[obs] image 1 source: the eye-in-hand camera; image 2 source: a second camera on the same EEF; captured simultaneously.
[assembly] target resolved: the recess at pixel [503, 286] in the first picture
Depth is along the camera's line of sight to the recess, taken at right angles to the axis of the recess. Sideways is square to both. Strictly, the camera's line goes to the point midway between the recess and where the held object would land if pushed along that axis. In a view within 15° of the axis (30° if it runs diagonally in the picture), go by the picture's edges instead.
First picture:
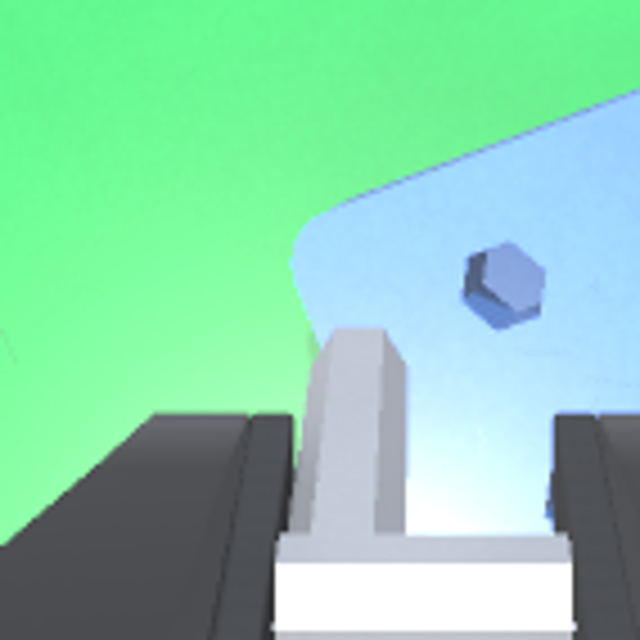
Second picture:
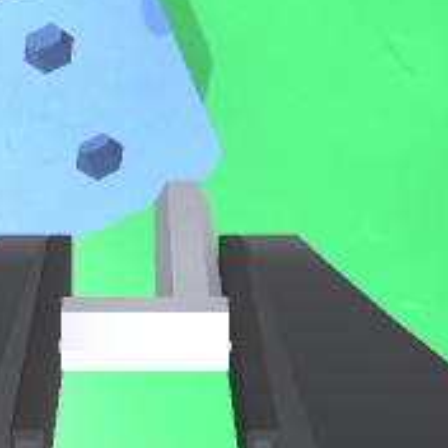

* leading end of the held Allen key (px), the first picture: (359, 366)
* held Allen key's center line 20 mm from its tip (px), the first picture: (349, 490)
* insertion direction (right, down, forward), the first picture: [0.23, -0.07, 0.97]
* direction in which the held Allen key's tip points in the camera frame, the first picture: [0.00, -0.22, 0.98]
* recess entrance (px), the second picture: (99, 157)
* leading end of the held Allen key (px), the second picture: (181, 202)
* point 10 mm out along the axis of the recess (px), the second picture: (115, 193)
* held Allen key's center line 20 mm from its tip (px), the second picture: (186, 271)
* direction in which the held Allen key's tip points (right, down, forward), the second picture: [0.00, -0.22, 0.98]
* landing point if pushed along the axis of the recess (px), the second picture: (145, 135)
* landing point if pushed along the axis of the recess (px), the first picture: (422, 315)

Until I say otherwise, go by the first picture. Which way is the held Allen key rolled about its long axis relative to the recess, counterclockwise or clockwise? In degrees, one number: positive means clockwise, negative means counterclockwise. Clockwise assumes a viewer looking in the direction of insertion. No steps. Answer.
23

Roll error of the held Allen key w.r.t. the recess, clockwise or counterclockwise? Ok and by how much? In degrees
23° clockwise

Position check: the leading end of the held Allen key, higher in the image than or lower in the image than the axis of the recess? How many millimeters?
2 mm lower

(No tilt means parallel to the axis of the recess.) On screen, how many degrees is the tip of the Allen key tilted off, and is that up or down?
9°, up

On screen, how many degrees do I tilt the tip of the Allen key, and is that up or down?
9°, down

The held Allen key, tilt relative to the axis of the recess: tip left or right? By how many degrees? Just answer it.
13° left

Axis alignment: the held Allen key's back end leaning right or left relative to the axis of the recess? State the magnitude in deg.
13° right
